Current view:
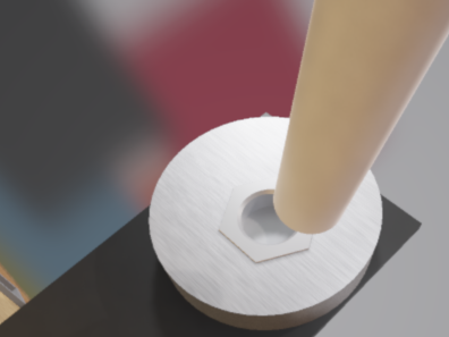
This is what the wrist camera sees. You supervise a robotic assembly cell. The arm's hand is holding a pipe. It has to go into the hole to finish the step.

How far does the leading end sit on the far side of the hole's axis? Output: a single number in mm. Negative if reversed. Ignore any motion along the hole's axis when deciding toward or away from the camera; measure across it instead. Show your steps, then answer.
Leading end at (309, 200), hole at (269, 216)
Gap along the axis ≈ 43.4 mm
Pushed straight in, it lands at (306, 245)
Its miss has a component of 29.3 px nearer to the camera
Scale that way ≈ 1.53 px/mm
Offset = 29.3 / 1.53 = 19.2 mm
=> -19.2

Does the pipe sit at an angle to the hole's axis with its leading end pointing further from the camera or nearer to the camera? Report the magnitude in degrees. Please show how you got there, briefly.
Leading end at (309, 200)
50 mm back along its center line: (333, 137)
If it were straight, that would be at (314, 123)
The difference has a component of 13.5 px nearer to the camera
At about 2.13 px/mm, that's 13.5 / 2.13 = 6.3 mm
Its rear end leans asin(6.3 / 50) = 7° that way, so its leading end points further from the camera
=> Further, 7°
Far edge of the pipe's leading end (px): (309, 168)
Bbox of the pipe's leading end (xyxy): [273, 169, 344, 234]
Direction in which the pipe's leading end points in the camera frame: [-0.07, 0.31, 0.95]
